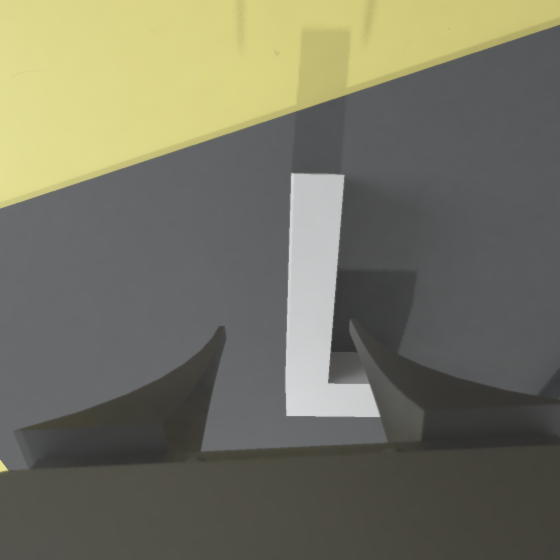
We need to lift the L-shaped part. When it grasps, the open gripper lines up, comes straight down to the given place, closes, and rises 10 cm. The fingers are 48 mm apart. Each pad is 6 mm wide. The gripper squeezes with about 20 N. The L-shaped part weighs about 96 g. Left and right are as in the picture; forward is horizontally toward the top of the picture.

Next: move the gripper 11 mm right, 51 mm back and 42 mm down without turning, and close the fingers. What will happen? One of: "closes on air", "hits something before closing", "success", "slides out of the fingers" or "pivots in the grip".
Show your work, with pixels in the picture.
Open fingertips: (262, 377) and (347, 373)
Their height above the table: 17 mm
Way in: a finger hits the L-shaped part at (353, 385).
Answer: hits something before closing

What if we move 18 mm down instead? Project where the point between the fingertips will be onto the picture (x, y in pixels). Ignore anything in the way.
(286, 309)

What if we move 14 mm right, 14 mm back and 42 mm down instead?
(311, 315)

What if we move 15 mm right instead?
(325, 328)
